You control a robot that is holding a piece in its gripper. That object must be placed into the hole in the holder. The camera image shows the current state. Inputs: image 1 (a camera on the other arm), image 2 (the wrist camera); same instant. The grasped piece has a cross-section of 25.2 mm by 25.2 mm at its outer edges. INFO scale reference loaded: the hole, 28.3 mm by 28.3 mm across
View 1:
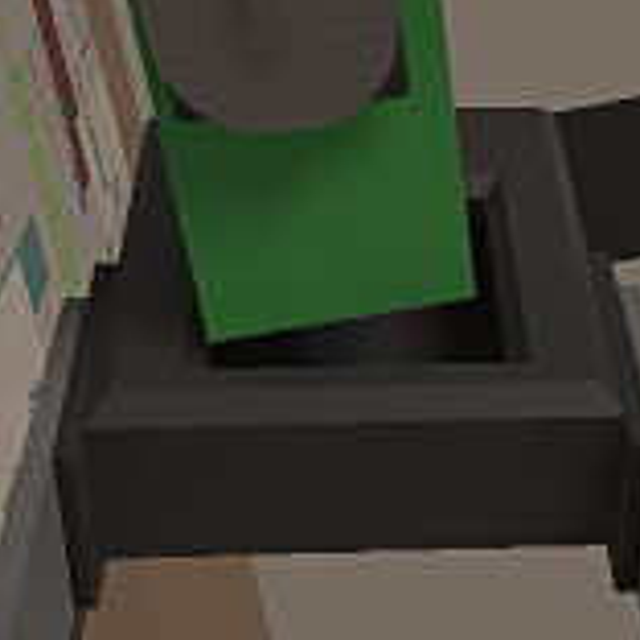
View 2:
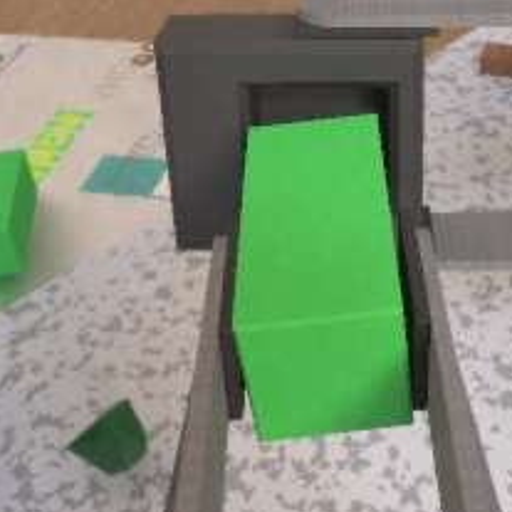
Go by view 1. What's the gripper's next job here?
Tilt the piece's rear end 7° right and 5° to the far side, pivoting on its leading end. Turn it 5° clockwise, as seen from its rear end. Move the piece 2 mm right. Then slide it straight in.
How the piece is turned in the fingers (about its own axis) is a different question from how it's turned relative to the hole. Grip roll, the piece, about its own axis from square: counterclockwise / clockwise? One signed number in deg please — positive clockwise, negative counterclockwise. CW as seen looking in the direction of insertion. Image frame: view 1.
-5
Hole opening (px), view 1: (356, 262)
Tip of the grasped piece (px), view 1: (332, 238)
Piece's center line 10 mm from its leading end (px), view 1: (318, 159)
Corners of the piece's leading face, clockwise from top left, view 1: (212, 185), (433, 149), (468, 298), (217, 341)
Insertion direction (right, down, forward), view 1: [-0.01, 0.88, 0.47]
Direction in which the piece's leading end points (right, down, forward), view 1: [0.10, 0.83, 0.55]
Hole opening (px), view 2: (320, 154)
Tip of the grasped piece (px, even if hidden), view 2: (320, 171)
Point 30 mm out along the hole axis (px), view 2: (309, 231)
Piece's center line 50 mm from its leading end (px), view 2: (326, 350)
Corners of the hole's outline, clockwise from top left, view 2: (247, 91), (389, 91), (389, 214), (255, 214)
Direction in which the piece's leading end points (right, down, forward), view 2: [-0.07, -0.52, 0.85]
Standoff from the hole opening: 3 mm
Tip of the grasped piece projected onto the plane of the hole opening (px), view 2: (321, 164)
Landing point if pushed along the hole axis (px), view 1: (333, 262)
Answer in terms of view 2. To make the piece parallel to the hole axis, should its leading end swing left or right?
Right
